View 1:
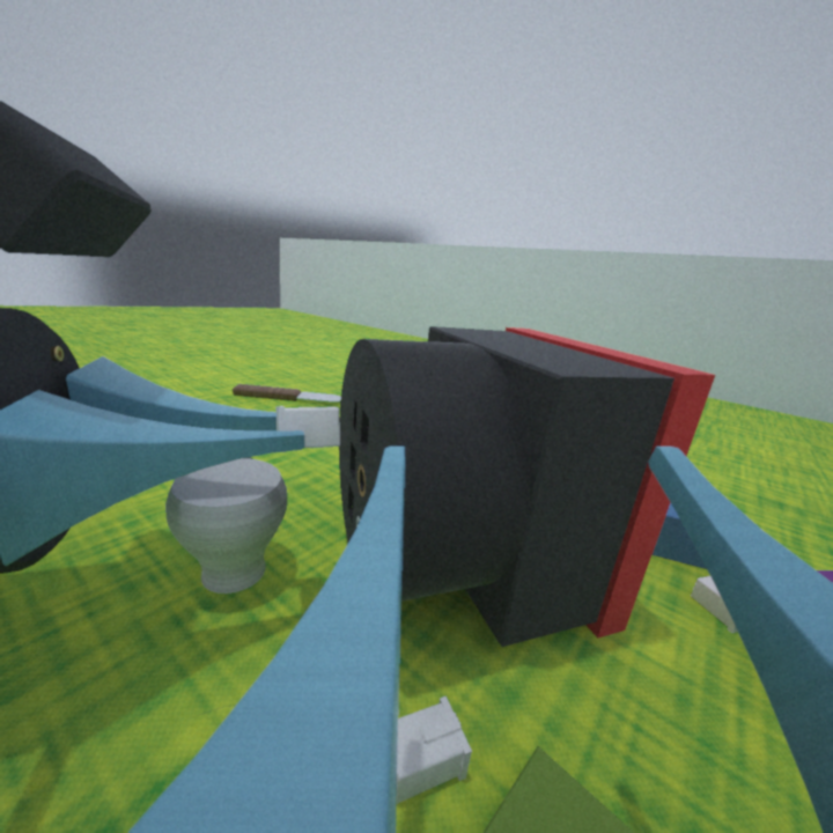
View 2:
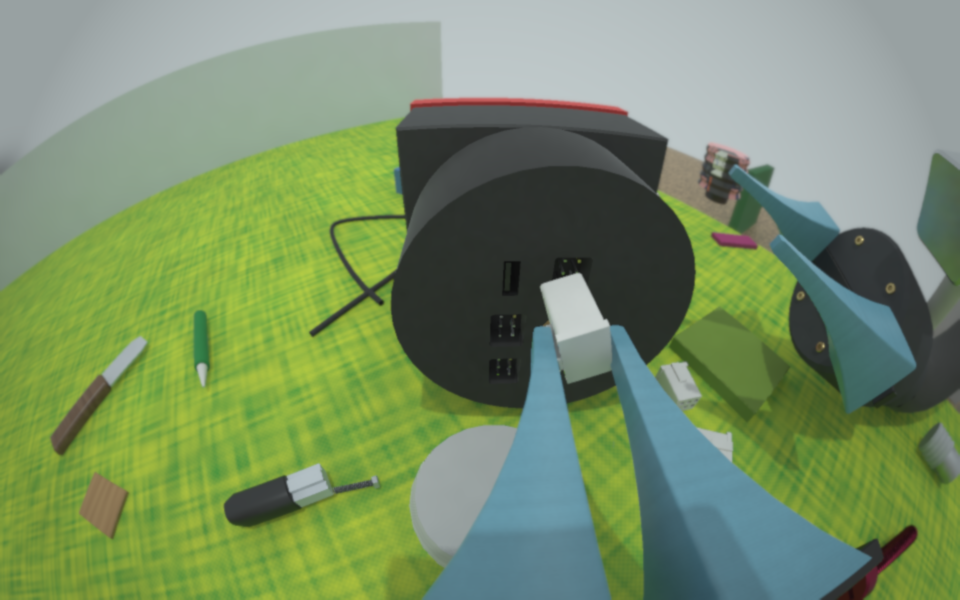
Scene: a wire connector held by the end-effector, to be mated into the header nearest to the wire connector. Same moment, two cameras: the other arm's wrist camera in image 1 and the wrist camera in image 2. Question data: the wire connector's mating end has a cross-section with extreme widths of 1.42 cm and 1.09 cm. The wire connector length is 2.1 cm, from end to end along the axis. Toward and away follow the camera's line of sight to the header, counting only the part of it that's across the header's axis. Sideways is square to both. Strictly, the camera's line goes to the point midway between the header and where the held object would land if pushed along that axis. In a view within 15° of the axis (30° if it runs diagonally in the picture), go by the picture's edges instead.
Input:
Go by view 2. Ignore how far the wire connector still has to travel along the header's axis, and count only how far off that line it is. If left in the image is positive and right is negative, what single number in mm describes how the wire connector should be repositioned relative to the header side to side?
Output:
-3.5 mm
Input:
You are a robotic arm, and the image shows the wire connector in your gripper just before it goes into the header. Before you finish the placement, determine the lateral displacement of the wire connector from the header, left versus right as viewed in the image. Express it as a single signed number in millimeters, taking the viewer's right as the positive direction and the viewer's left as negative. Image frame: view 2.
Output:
-3.5 mm
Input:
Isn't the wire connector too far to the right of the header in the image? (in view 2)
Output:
No
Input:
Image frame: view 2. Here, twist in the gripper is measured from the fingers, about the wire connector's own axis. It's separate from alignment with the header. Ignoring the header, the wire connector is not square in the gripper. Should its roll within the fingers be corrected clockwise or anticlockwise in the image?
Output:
Clockwise
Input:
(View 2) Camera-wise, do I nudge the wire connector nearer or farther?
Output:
farther
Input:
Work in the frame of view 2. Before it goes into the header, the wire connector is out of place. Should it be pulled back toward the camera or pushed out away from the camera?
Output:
Pushed out
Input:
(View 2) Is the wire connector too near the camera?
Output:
Yes
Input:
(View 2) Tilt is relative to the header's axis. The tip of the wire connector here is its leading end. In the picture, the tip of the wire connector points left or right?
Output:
left
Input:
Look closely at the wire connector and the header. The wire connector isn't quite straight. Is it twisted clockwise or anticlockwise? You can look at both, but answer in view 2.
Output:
anticlockwise
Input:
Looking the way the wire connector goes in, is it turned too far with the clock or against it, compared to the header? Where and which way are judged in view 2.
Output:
Against it
